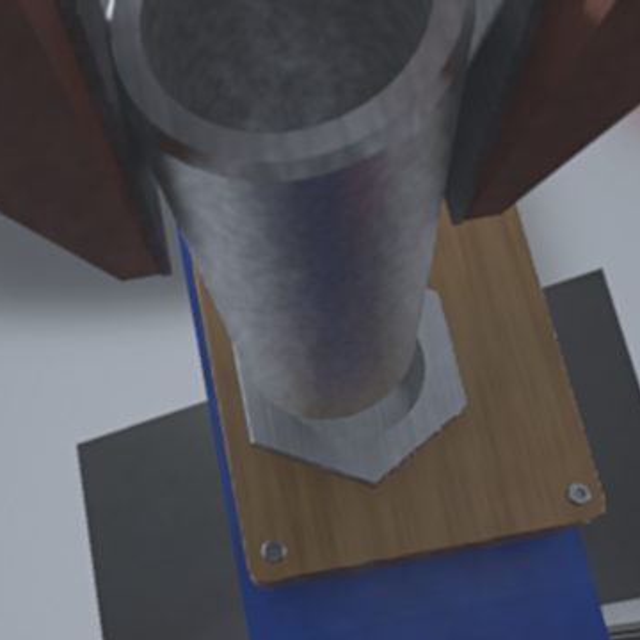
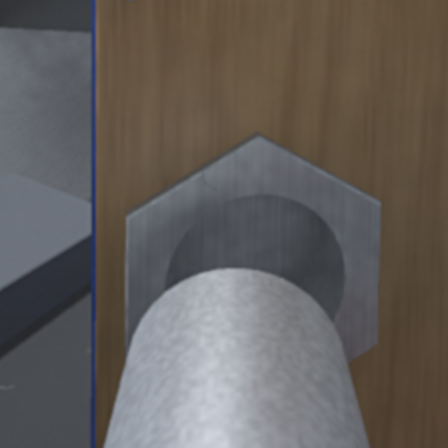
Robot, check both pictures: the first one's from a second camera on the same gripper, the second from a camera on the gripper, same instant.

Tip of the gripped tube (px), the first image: [327, 334]
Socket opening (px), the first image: [348, 364]
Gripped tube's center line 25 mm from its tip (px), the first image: [314, 240]
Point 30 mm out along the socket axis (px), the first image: [372, 269]
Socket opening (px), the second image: [257, 284]
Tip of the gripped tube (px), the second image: [236, 375]
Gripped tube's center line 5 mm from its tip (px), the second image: [236, 407]
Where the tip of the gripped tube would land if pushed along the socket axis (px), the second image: [221, 296]
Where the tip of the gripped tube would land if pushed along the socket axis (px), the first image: [320, 377]
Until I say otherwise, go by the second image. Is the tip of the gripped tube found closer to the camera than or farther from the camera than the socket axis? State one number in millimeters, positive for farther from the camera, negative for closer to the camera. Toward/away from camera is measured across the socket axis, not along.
+0.2
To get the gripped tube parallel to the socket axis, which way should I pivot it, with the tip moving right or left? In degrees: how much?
8° left
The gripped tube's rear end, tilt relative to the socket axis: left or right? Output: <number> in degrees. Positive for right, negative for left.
-8
